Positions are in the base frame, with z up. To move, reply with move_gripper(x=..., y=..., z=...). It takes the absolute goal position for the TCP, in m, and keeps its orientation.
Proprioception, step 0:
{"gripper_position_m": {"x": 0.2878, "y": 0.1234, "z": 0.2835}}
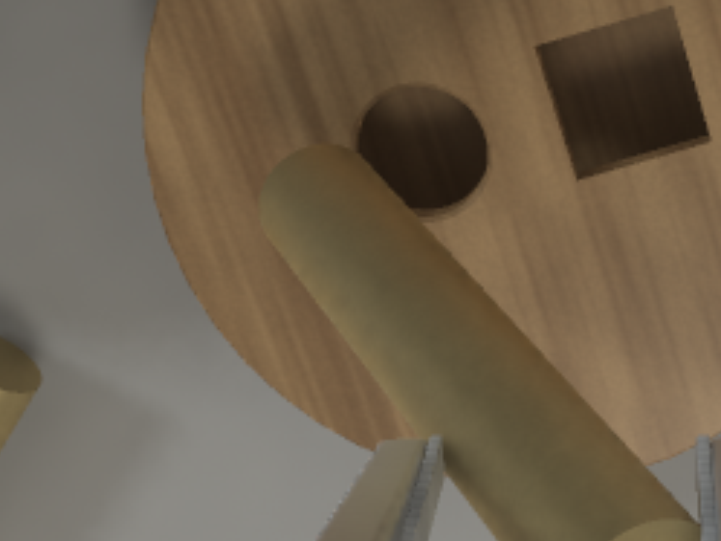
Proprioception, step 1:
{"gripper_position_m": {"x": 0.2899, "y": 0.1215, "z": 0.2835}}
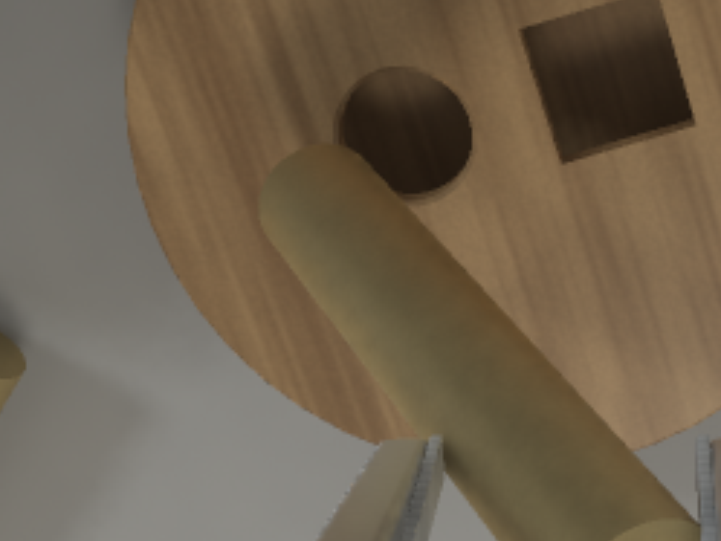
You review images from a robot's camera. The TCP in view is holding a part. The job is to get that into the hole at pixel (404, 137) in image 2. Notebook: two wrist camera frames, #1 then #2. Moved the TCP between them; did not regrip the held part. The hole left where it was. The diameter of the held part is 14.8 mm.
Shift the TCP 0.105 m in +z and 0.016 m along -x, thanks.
move_gripper(x=0.2739, y=0.1215, z=0.3885)
